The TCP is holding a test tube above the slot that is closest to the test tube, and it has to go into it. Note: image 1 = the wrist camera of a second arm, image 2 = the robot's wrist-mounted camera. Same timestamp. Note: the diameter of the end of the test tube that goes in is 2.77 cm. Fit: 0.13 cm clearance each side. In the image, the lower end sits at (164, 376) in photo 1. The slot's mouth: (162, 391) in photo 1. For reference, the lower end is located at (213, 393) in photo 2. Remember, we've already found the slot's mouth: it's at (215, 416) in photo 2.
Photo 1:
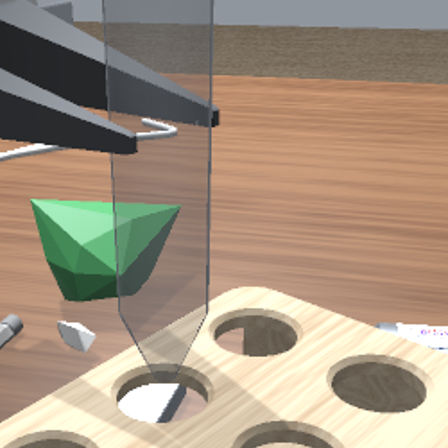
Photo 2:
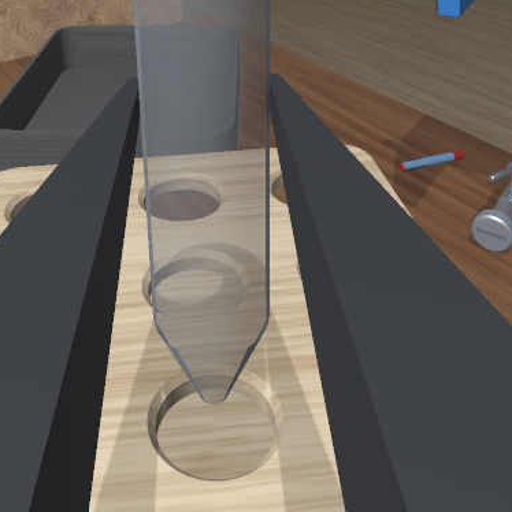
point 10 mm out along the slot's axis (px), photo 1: (161, 366)
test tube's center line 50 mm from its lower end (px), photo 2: (208, 222)
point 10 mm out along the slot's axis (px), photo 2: (214, 385)
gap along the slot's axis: 6.4 mm
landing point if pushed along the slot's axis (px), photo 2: (214, 412)
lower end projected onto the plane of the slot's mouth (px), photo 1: (165, 392)
